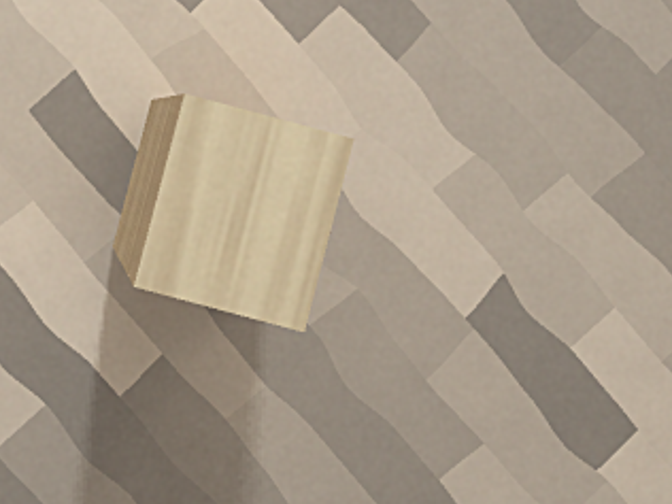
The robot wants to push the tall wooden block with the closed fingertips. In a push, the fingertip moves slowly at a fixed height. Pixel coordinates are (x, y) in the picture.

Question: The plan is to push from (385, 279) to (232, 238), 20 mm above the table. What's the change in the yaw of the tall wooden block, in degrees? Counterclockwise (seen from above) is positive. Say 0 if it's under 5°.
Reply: -15
